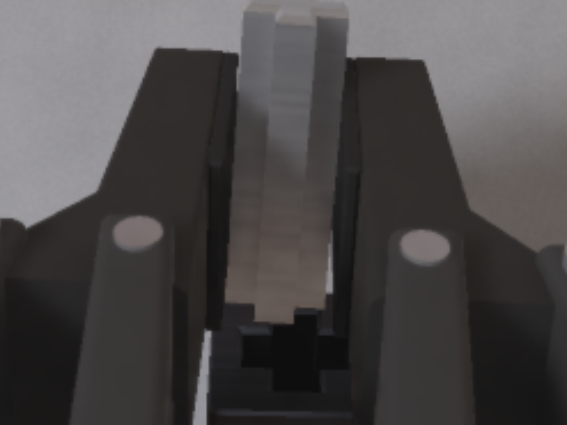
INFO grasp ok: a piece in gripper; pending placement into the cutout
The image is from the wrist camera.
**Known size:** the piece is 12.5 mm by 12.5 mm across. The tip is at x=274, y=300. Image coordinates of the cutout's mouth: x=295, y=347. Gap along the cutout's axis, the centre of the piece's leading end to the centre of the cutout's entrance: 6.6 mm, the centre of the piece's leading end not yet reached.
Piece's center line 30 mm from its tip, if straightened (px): x=283, y=97
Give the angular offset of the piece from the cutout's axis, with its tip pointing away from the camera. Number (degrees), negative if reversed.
-10
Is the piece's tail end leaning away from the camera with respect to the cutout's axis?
Yes
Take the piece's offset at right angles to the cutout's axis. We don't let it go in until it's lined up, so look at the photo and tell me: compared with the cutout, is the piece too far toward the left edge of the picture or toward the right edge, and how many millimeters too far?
Toward the left edge, 3.0 mm
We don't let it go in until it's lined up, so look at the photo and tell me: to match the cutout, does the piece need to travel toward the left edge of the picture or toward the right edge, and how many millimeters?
Toward the right edge, 3.0 mm
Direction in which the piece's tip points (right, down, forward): [-0.07, 0.97, 0.23]
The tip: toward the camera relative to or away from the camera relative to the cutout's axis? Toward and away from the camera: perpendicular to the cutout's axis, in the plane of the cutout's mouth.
Away
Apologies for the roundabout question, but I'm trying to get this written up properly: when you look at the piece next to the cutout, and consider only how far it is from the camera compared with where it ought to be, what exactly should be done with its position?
Move it closer to the camera
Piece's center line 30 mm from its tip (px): x=291, y=78
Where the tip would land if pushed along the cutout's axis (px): x=272, y=341
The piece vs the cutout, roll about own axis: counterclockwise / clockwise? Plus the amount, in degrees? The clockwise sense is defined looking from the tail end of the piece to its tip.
Clockwise, 2°
